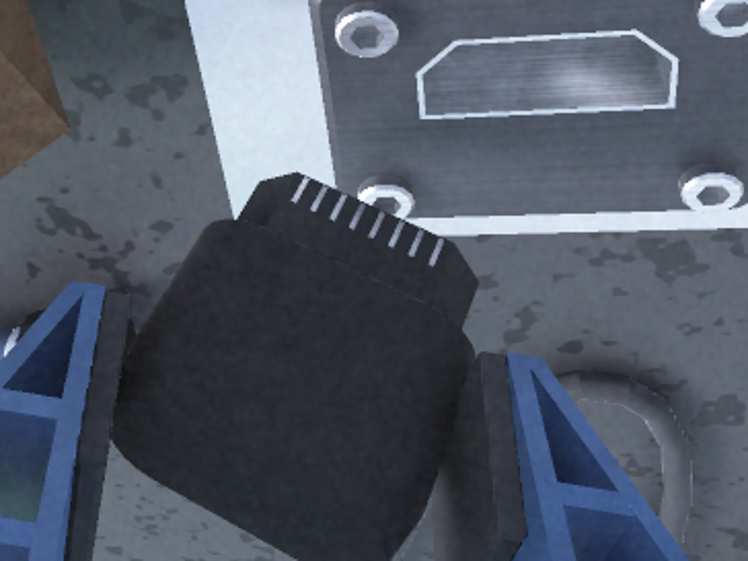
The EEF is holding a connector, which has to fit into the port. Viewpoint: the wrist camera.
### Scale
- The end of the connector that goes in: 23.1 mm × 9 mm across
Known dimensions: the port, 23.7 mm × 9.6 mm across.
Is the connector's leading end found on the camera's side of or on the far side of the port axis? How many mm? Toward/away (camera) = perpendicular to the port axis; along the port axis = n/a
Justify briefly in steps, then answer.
Leading end at (365, 234), port at (544, 75)
Gap along the axis ≈ 12.4 mm
Pushed straight in, it lands at (363, 141)
Its miss has a component of 54.3 px away from the camera
Scale that way ≈ 6.88 px/mm
Offset = 54.3 / 6.88 = 7.9 mm
Answer: Far side, 7.9 mm

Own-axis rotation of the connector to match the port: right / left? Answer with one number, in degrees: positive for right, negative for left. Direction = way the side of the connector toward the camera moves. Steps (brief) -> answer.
Across its leading end, its midline runs from (259, 185) to (477, 285)
Matched to the port, that would run from (258, 208) to (482, 262)
So it's rolled about 17° right
Answer: -17

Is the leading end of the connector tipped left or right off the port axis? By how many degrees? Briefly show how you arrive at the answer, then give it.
Leading end at (365, 234)
30 mm back along its center line: (241, 487)
If it were straight, that would be at (371, 533)
The difference has a component of 124.8 px left
At about 12.37 px/mm, that's 124.8 / 12.37 = 10.1 mm
Its tail end leans asin(10.1 / 30) = 20° that way, so its leading end points right
Answer: Right, 20 deg

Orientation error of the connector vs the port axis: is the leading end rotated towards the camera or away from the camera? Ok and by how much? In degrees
Away, 7 deg

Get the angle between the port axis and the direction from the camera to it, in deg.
44 deg

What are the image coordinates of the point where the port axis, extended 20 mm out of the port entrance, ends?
(574, 235)

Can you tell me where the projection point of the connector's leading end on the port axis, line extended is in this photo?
(562, 169)
